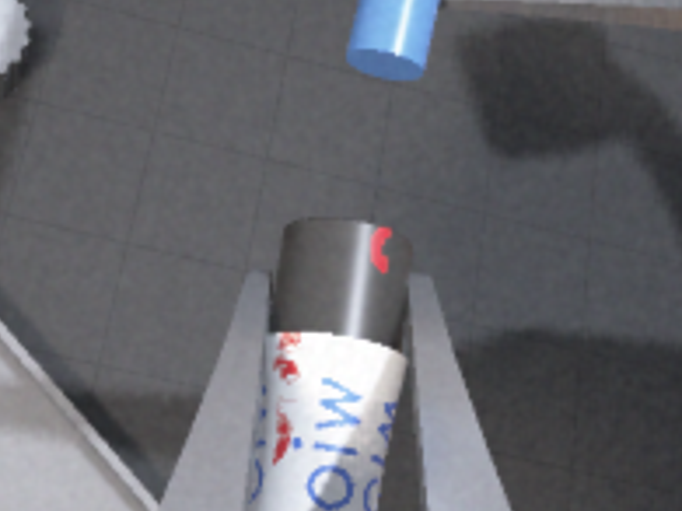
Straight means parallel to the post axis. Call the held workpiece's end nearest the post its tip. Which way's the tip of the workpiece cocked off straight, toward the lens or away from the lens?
Away
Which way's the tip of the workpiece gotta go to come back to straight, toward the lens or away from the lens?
Toward
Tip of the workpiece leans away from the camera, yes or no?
Yes
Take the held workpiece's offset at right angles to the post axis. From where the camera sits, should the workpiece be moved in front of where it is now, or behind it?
in front
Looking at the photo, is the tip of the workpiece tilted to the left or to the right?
To the left.
